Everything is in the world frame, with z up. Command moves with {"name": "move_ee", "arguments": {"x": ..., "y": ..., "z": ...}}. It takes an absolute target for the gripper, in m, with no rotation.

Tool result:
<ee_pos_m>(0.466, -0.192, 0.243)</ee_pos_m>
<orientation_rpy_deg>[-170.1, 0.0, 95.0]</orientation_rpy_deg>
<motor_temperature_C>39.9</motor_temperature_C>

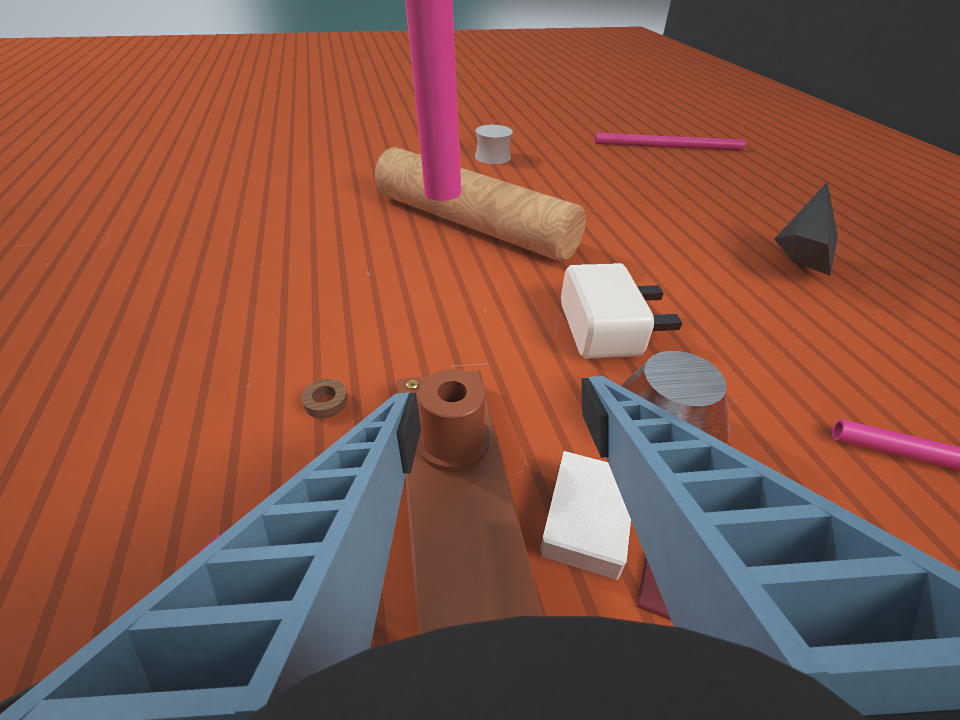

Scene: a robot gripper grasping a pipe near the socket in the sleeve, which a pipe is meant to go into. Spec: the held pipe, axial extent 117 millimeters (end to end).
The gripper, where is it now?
(0.466, -0.192, 0.243)
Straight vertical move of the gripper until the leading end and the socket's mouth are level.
{"name": "move_ee", "arguments": {"x": 0.466, "y": -0.192, "z": 0.179}}
